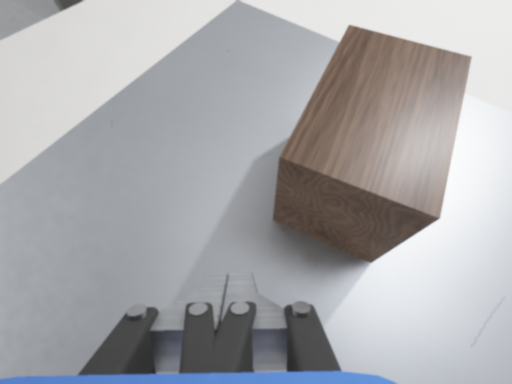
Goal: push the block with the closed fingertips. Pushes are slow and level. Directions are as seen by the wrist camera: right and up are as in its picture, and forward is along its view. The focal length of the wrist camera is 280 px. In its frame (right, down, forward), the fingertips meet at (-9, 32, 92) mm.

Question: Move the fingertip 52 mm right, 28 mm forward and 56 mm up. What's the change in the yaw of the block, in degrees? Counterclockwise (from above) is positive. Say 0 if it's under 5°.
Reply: 0

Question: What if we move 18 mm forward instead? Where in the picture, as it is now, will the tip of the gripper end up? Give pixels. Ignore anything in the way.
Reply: (233, 273)
